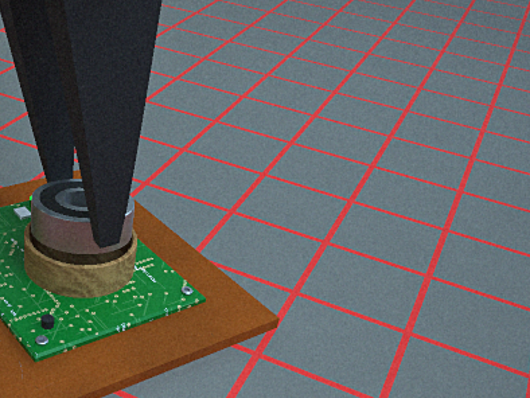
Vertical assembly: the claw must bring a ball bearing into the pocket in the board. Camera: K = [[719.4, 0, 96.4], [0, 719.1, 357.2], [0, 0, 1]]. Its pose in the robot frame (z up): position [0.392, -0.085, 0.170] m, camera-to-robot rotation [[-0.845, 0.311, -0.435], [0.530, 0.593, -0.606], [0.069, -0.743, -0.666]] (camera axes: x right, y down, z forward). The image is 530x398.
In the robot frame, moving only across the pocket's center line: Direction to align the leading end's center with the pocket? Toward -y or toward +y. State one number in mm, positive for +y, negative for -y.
0.0
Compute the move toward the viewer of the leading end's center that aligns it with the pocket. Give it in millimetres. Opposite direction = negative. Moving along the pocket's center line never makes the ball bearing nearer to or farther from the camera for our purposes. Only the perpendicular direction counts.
0.0
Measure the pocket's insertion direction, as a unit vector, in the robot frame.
[0.00, 0.00, -1.00]
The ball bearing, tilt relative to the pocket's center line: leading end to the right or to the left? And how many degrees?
0°
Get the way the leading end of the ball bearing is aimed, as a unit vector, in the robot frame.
[0.06, 0.08, -0.99]
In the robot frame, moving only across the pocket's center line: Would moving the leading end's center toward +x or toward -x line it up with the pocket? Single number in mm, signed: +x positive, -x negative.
0.0
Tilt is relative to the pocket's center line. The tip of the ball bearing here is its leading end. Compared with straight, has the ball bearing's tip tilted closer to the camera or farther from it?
Closer to the camera.
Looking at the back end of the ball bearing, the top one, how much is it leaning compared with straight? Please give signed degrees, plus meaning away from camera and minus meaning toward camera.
+6°
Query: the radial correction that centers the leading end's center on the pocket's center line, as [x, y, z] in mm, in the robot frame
[0.0, 0.0, 0.0]
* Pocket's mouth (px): (81, 234)
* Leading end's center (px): (81, 230)
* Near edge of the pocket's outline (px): (79, 264)
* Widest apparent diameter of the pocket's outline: 102 px
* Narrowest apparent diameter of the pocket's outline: 55 px
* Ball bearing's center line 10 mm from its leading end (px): (82, 205)
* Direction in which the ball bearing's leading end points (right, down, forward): [-0.07, 0.81, 0.59]
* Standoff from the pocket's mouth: 2.0 mm
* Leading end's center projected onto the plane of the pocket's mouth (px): (81, 234)
